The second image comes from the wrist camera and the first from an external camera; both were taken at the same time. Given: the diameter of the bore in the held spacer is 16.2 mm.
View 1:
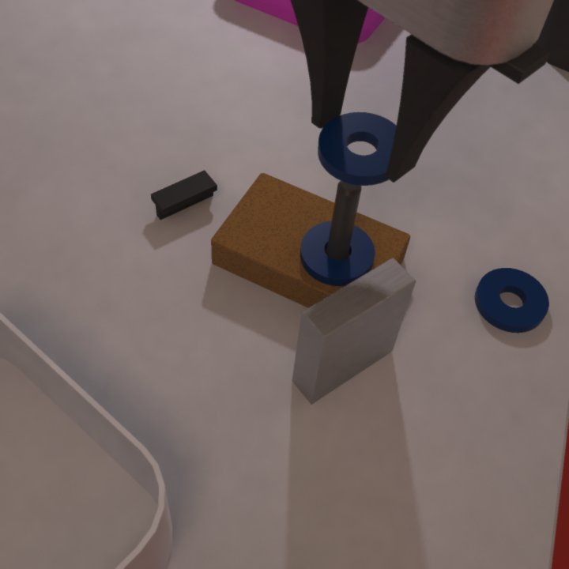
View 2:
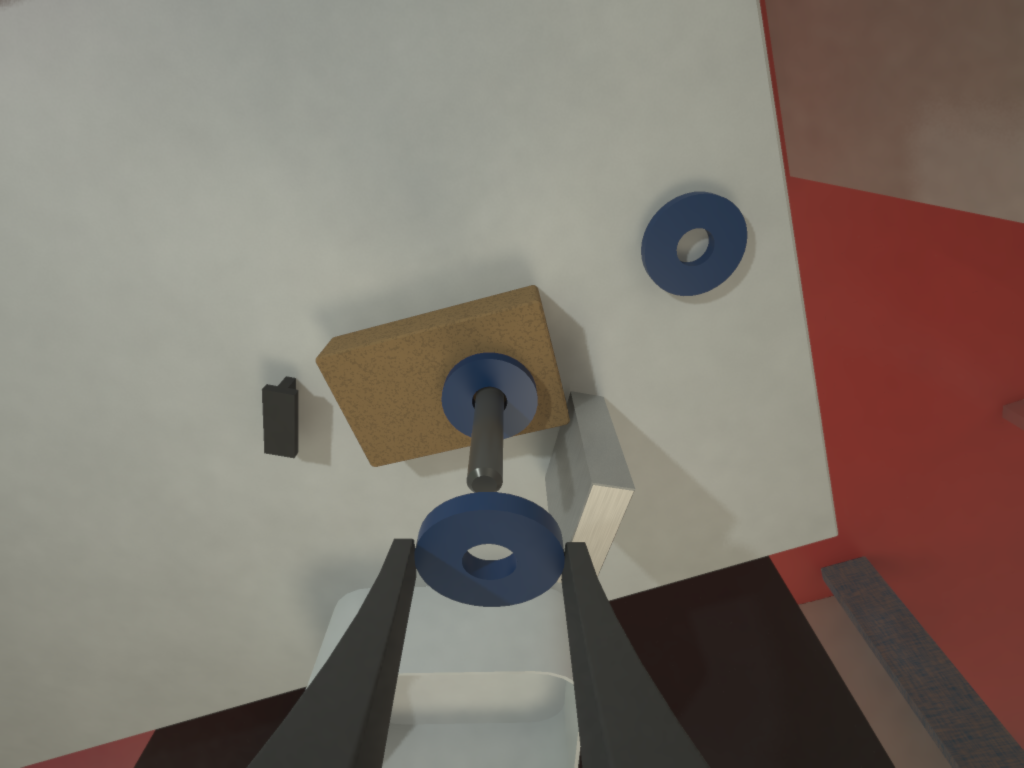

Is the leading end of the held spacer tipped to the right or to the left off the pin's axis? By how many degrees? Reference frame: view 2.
Right, 1°

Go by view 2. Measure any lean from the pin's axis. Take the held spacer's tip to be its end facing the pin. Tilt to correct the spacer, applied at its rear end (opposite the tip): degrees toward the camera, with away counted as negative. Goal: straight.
3°

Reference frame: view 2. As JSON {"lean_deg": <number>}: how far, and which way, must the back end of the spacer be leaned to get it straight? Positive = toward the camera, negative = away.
{"lean_deg": 3}

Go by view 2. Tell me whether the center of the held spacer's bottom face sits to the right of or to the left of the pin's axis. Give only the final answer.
Right

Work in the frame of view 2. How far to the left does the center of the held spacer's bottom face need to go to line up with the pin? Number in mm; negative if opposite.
+3.0
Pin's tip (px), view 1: (350, 184)
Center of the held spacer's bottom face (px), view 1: (361, 153)
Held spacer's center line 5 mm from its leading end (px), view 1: (362, 145)
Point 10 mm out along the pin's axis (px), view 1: (352, 171)
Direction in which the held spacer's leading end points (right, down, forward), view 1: [-0.02, 0.56, 0.83]
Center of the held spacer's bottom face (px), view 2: (490, 543)
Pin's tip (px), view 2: (484, 485)
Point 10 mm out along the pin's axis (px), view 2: (483, 506)
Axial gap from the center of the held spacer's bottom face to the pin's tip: 25.5 mm
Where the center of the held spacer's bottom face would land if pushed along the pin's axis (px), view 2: (492, 485)
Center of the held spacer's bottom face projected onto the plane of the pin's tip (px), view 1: (354, 187)
